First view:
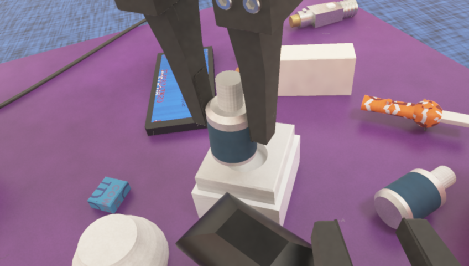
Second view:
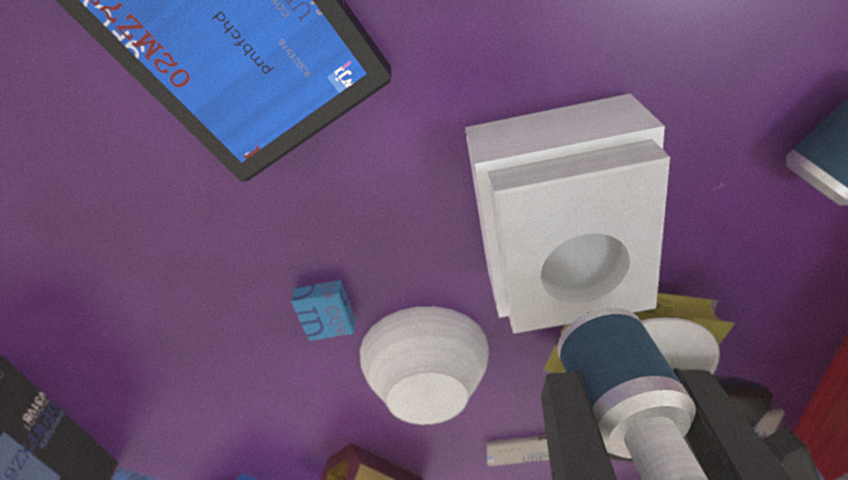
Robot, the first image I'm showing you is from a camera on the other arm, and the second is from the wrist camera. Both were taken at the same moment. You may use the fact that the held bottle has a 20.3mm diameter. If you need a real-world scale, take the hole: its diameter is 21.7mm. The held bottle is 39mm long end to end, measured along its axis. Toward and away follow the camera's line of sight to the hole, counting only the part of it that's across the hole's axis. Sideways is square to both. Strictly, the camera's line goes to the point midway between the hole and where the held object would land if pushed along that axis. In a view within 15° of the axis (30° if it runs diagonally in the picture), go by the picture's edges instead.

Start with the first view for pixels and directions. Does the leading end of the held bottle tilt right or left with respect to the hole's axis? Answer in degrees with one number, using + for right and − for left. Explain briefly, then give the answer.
Leading end at [234, 152]
30 mm back along its center line: [230, 97]
If it were straight, that would be at [225, 97]
The difference has a component of 4.7 px right
At about 2.6 px/mm, that's 4.7 / 2.6 = 1.8 mm
Its back end leans asin(1.8 / 30) = 3° that way, so its leading end points left
Answer: -3
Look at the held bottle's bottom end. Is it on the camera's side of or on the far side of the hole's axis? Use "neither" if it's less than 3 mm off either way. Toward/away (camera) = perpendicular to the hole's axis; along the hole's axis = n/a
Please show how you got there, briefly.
The first view: leading end at [234, 152], hole at [245, 154]
The second view: leading end at [596, 334], hole at [585, 270]
Let g be the gap along the axis, d the offset away from the first view's camera, and s the offset to the right in the first view
s ≈ -4.9 mm
In the first view it looks 1.6 mm out along the axis: 0.7 g + 0.72 d + 0.01 s = 1.6
In the second view it looks 14.9 mm out along the axis: 0.69 g - 0.72 d - 0.07 s = 14.9
Solving: g = 11.7 mm, d = -9.0 mm
Answer: Camera's side
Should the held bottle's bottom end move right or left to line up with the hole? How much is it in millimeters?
4.9 mm right
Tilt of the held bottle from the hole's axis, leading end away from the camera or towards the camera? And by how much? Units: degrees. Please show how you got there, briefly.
If it were straight, the held bottle would be seen about 45° from end-on
It's seen about 44° from end-on
Its back end leans 45 - 44 = 1° towards the camera, so its leading end points away from the camera
Answer: 1° away
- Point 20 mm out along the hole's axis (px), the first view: [241, 123]
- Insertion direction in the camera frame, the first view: [0.11, 0.74, 0.67]
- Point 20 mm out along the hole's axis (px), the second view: [613, 329]
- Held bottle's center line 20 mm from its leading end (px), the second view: [633, 403]
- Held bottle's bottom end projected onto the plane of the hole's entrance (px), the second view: [582, 301]
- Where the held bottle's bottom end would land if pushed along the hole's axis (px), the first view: [237, 170]
